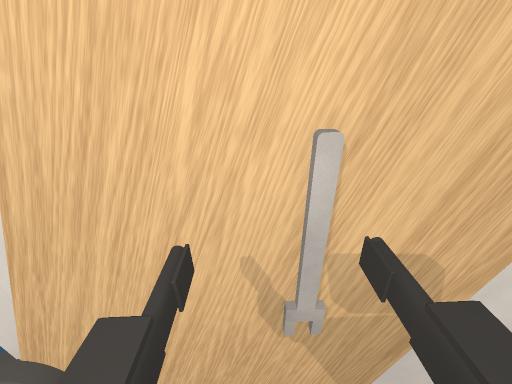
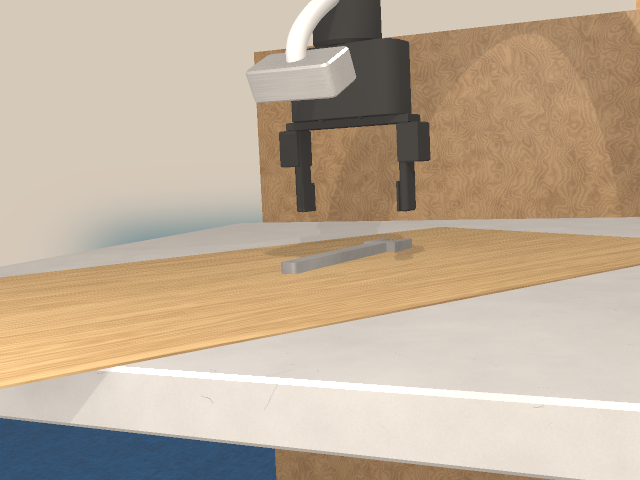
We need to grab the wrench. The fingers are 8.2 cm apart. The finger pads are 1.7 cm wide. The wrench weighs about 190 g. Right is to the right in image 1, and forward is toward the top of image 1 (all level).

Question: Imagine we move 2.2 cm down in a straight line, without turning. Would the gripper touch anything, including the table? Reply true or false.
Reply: false
